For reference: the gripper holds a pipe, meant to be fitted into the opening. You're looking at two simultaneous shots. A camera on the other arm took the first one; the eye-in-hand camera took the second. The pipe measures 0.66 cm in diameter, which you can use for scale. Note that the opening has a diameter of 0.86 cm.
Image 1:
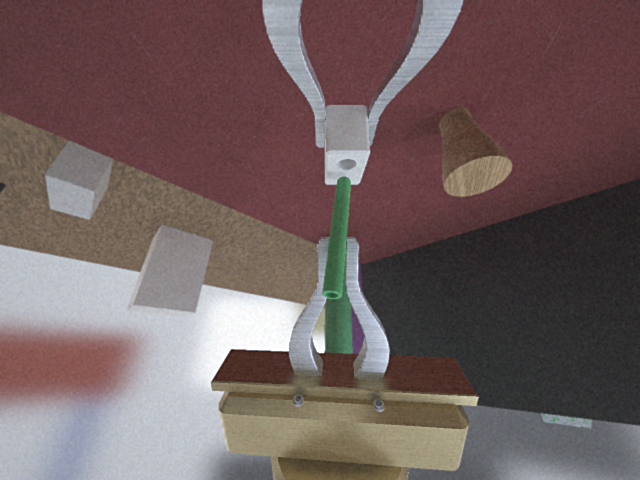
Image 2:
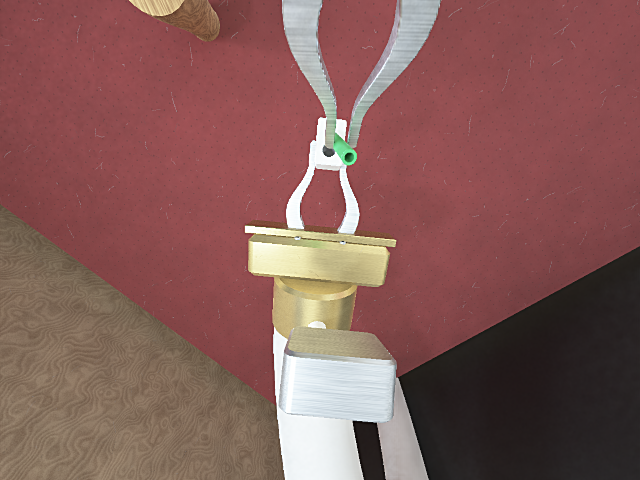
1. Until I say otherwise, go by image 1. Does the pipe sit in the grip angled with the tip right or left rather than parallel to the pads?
right
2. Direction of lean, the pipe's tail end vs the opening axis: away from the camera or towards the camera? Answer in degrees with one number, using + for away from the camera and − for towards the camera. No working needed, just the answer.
-23
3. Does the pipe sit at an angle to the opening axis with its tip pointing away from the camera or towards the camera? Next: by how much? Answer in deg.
away, 23°
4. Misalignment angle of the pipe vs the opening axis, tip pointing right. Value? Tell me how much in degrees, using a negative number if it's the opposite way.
5
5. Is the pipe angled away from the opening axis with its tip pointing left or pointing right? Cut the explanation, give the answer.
right
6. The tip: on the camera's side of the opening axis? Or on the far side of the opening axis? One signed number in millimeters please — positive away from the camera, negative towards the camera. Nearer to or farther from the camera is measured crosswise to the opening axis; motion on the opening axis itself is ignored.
7.5
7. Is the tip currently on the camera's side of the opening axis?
no
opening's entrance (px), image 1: (346, 165)
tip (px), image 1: (343, 182)
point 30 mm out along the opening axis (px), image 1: (348, 229)
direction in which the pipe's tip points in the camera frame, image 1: [0.13, -0.79, 0.59]
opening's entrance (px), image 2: (329, 150)
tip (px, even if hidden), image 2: (331, 135)
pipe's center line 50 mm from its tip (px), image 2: (346, 153)
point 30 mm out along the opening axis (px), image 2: (331, 137)
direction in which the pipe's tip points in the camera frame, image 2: [-0.09, -0.53, 0.84]
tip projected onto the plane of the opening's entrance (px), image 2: (331, 137)
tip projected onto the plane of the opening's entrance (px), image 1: (343, 173)
